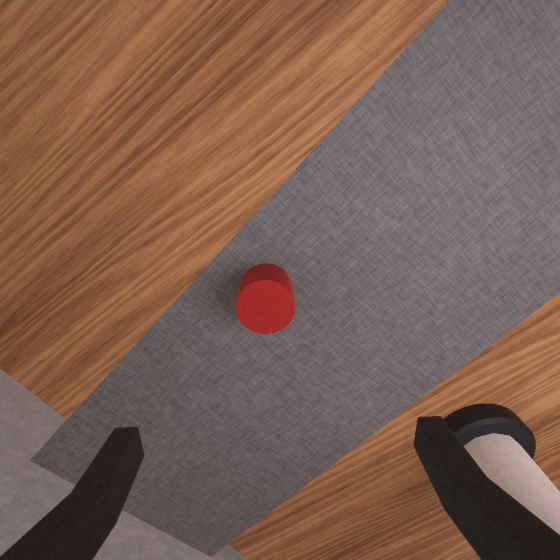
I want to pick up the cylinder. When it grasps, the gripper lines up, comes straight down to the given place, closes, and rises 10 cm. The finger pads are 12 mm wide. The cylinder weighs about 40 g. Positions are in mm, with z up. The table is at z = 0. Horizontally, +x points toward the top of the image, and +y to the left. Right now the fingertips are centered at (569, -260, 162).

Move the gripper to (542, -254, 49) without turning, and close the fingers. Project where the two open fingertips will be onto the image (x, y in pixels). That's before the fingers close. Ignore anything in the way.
(201, 332) and (330, 327)

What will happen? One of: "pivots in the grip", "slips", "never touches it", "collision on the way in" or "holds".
never touches it

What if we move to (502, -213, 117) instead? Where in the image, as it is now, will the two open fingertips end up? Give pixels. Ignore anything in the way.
(97, 471) and (266, 465)

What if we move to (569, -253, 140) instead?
(142, 392) and (370, 384)

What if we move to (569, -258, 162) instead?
(132, 442) and (406, 432)

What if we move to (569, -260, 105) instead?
(185, 342) and (366, 336)

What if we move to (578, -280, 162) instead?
(204, 417) and (485, 407)

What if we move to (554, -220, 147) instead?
(51, 441) and (284, 432)
